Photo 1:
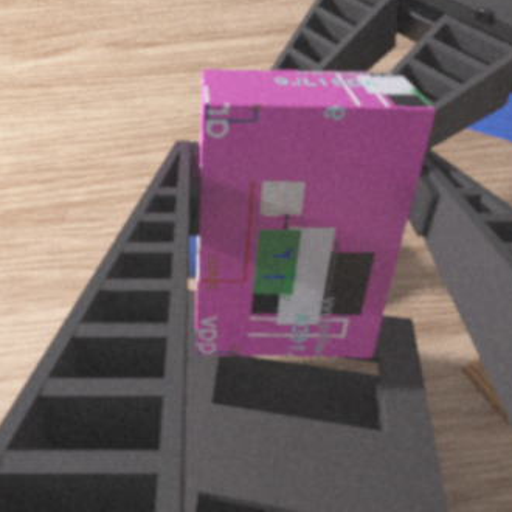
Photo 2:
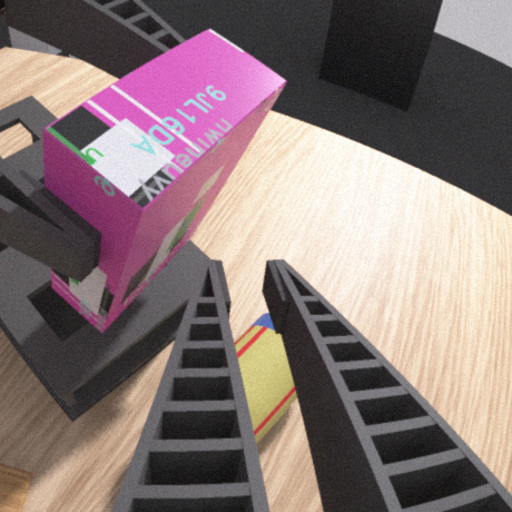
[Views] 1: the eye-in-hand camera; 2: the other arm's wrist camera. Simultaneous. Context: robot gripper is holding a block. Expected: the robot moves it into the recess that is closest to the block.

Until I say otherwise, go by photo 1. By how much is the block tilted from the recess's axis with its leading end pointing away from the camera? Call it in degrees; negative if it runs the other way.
-10
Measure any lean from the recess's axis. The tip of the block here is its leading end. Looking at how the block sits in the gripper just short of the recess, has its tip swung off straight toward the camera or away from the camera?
Its tip has swung 10° toward the camera.
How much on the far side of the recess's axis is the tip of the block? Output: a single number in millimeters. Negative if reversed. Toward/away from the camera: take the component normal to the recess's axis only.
5.3
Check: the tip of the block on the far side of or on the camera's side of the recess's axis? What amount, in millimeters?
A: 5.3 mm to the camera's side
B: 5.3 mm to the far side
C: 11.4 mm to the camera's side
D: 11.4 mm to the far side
B
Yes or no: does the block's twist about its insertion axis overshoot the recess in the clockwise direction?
No
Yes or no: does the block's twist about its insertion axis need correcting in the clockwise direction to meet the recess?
Yes
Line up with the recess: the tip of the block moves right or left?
Right
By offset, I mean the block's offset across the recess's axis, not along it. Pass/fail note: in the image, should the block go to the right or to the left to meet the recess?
To the right
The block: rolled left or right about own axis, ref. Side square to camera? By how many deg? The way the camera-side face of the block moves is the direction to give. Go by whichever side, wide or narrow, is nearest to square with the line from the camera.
14 deg right
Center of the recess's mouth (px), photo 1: (298, 379)
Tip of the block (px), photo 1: (278, 326)
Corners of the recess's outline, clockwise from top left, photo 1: (221, 333), (379, 356), (388, 432), (211, 403)
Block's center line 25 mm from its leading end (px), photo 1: (288, 251)
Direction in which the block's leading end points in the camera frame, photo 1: [-0.02, 0.89, 0.46]
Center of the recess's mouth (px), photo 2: (97, 280)
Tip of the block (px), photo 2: (126, 260)
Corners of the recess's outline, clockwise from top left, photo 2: (25, 296), (129, 227), (167, 264), (61, 342)
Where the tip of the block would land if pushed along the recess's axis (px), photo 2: (124, 282)
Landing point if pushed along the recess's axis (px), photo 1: (274, 354)
